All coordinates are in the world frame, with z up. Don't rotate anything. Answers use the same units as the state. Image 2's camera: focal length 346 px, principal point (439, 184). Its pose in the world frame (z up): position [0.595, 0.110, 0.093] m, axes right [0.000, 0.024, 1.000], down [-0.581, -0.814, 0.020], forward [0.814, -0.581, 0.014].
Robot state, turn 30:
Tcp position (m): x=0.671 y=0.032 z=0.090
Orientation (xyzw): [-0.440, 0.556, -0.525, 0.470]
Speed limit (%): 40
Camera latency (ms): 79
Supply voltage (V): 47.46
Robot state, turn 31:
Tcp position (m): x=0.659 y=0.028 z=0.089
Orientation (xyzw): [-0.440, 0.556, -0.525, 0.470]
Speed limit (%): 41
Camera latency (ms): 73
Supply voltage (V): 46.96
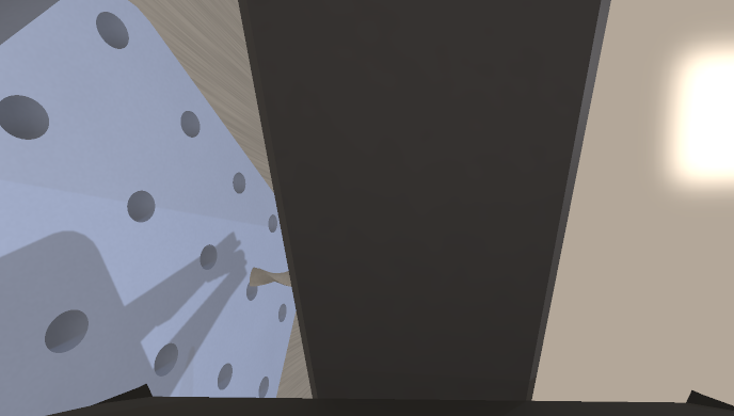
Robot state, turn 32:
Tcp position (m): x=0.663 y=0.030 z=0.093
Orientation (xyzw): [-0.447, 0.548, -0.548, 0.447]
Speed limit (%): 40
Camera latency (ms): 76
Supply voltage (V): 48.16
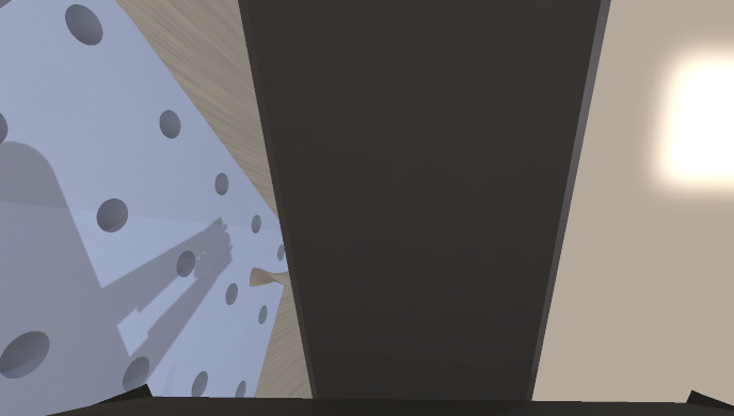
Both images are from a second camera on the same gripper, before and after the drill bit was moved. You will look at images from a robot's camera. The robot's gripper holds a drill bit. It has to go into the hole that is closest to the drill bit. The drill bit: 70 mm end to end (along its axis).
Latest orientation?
[-0.447, 0.548, -0.548, 0.447]

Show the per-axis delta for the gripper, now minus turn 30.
x=-0.008 y=-0.002 z=0.003

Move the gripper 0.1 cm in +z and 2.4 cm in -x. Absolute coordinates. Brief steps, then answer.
Now at x=0.663 y=0.030 z=0.093
Move by x=-0.024 y=0.000 z=0.001
x: 0.663 - 0.024 = 0.639
y: 0.030 + 0.000 = 0.030
z: 0.093 + 0.001 = 0.094
Final answer: x=0.639 y=0.030 z=0.094
